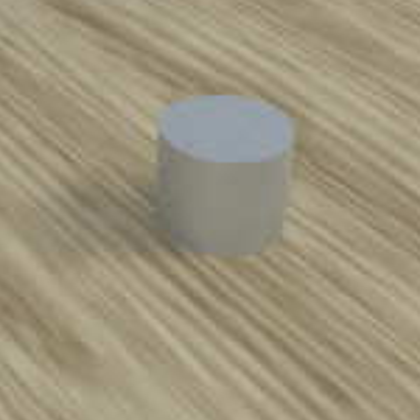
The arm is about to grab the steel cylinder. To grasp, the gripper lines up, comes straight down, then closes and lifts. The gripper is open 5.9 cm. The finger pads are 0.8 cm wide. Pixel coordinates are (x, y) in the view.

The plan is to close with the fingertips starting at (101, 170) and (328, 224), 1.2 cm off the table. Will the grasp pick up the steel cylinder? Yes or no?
Yes
